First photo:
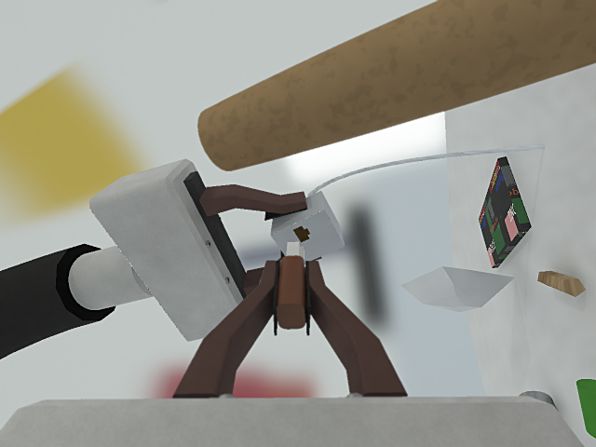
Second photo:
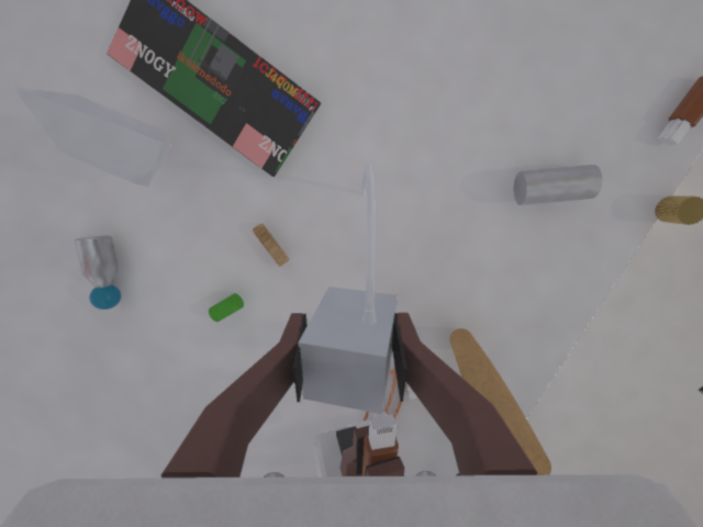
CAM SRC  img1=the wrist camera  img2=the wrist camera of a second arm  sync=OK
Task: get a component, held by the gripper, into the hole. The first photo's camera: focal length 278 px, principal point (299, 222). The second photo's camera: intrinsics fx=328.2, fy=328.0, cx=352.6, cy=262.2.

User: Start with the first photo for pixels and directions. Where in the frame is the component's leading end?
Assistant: (294, 249)

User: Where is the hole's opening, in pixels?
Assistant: (301, 234)

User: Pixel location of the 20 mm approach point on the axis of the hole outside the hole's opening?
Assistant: (302, 252)

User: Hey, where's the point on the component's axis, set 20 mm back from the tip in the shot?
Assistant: (293, 273)

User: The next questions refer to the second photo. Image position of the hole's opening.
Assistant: (366, 375)

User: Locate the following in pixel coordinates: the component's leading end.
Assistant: (383, 421)

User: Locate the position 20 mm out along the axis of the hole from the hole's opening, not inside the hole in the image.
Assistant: (365, 405)

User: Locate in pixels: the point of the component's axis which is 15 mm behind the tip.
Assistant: (381, 442)

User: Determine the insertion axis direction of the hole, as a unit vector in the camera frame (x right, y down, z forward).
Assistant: [0.01, -0.89, -0.46]

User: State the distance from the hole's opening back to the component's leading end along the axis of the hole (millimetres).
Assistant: 28.1

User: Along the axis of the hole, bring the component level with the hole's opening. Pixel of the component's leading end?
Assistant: (386, 379)

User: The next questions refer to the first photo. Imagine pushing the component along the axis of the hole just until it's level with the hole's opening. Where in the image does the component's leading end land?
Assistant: (294, 224)

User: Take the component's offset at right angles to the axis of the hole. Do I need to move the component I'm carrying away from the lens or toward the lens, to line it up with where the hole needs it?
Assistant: I need to move it away from the lens.

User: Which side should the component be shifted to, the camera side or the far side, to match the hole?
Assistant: The far side, 7.7 mm.

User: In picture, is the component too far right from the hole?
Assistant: No

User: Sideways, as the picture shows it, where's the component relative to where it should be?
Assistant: Too far left

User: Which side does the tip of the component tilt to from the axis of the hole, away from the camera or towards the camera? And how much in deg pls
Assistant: 1.0° towards

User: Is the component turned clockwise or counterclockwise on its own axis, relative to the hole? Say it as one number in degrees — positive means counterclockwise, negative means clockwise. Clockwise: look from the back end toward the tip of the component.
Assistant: -23.1

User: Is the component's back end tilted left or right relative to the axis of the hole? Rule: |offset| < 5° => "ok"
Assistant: ok

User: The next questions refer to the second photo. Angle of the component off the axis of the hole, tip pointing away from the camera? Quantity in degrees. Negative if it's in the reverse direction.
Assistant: 1.7
